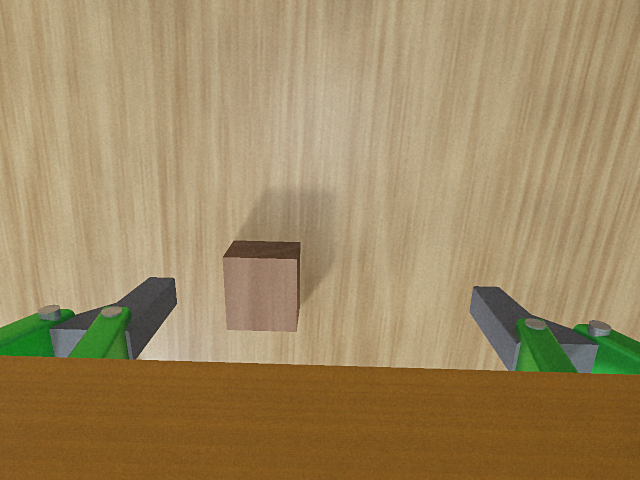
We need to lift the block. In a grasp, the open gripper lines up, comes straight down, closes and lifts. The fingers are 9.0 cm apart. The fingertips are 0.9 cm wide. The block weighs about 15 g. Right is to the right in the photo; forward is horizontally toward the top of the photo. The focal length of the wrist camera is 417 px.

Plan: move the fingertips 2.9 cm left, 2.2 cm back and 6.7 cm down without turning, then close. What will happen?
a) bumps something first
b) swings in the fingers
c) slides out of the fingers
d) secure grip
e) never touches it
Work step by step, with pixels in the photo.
Open fingertips: (169, 271) and (358, 276)
Their height above the table: 0.6 cm
Way in: clear.
The fingers overlap it by 1.7 cm from their tips.
Width at the pads: 3.1 cm
Once gripped, the pads press on it head-on.
Weight: about 15 g
Center of mass: (264, 285), 0.3 cm horizontally from the middle of where it's gripped
The pads can hold that.
Answer: d
